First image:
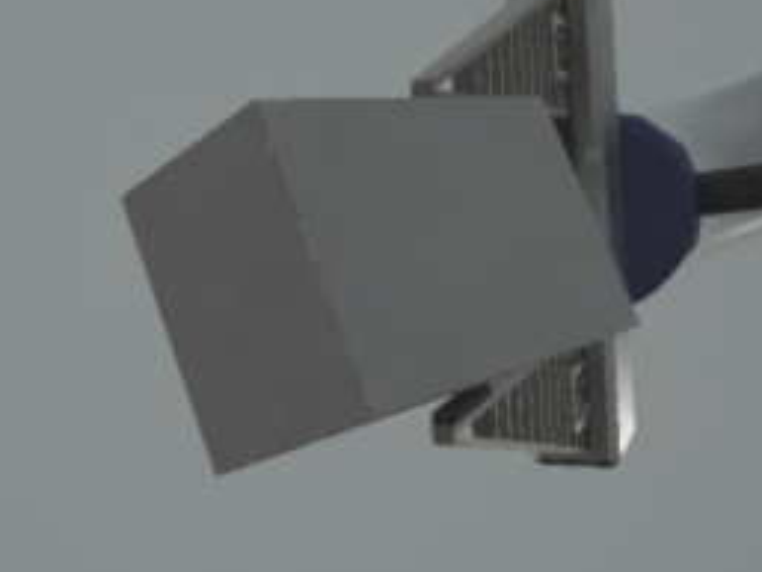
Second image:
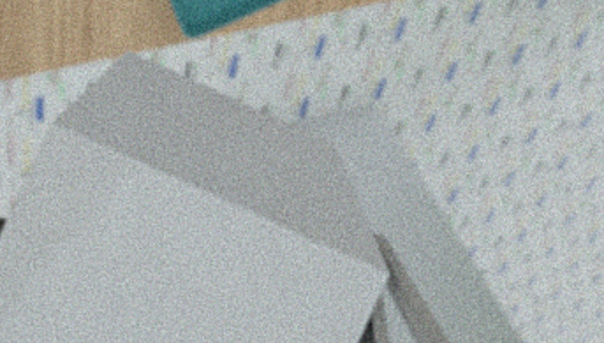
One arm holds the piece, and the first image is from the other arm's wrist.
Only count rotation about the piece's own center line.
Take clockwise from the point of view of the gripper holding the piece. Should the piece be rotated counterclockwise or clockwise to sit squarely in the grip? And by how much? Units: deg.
counterclockwise, 22°
